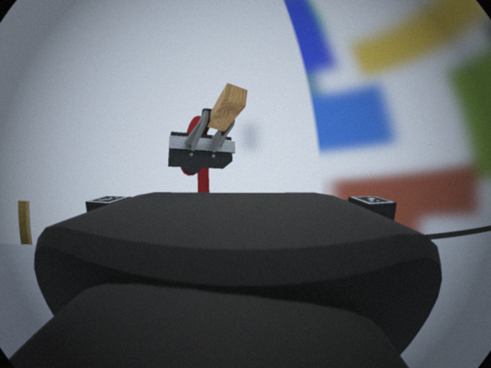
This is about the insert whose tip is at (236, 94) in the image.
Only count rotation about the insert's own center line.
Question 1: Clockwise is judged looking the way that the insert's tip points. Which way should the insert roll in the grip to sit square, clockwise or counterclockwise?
clockwise
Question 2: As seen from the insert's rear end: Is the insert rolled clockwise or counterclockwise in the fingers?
counterclockwise
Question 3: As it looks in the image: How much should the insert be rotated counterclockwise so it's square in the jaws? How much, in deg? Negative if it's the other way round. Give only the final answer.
10
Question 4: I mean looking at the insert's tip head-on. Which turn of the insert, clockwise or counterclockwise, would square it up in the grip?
counterclockwise
